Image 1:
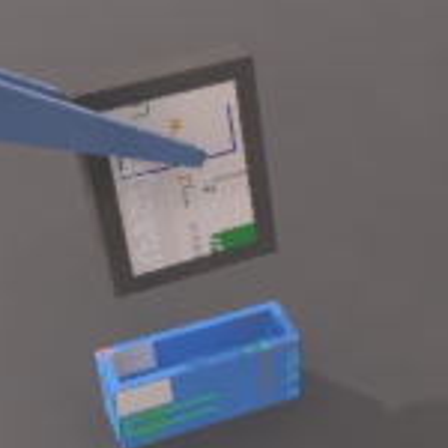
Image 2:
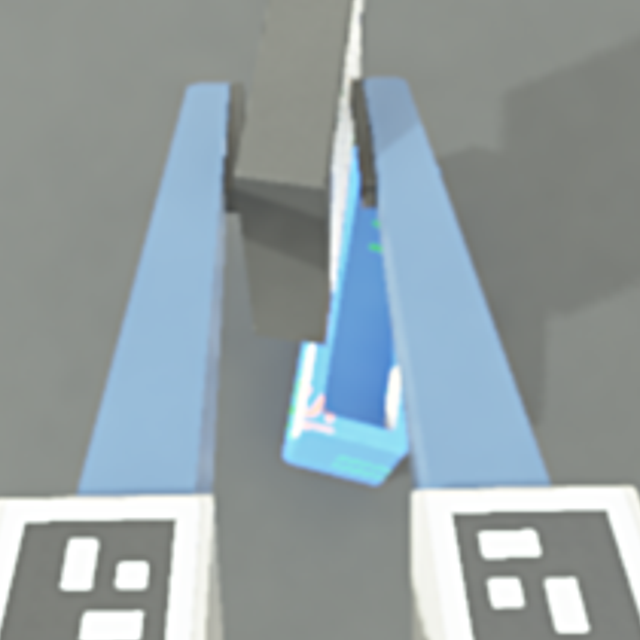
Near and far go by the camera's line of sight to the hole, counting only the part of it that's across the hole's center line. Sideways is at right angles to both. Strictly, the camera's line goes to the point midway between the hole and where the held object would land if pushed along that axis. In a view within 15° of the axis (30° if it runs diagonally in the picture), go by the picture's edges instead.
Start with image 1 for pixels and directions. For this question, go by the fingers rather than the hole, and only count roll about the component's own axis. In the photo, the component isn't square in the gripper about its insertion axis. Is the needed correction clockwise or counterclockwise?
Counterclockwise
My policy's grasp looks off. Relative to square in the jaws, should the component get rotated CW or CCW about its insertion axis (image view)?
CCW
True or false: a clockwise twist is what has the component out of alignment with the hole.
False
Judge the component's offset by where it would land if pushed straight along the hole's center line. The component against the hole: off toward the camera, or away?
away
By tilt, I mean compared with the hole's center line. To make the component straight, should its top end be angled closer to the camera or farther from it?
It should be angled closer to the camera.
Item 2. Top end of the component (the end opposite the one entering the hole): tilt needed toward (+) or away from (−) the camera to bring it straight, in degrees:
9°
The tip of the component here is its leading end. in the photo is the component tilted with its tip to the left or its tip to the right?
right
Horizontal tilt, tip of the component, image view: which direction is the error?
Right
